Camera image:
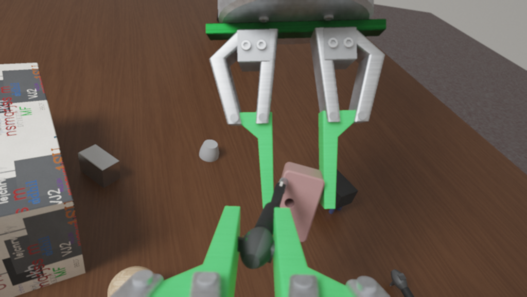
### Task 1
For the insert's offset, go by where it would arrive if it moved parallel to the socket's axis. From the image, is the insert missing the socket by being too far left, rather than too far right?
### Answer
Yes
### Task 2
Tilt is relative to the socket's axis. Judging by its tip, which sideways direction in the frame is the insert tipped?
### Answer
Right
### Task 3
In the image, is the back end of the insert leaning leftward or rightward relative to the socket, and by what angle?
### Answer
Leftward, 7°
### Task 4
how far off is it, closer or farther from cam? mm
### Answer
closer, 13 mm
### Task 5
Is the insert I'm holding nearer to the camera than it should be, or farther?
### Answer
It's nearer than it should be.
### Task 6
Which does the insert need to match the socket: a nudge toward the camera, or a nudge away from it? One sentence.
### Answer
It needs a nudge away from the camera.
